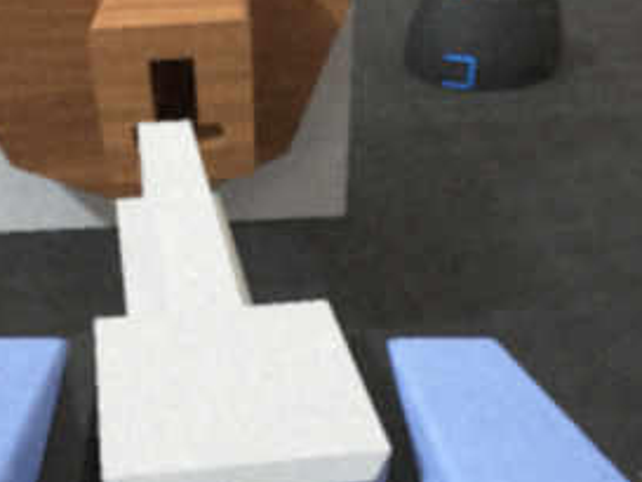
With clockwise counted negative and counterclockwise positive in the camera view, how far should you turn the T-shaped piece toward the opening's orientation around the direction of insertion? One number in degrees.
+3°
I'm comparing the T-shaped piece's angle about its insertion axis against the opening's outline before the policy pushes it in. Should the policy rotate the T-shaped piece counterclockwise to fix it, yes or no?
Yes.
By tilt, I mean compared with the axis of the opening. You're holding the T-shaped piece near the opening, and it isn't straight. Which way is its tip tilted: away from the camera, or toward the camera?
away
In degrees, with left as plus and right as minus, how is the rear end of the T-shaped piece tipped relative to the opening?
-8°
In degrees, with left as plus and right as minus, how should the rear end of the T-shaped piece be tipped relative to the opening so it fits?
+8°
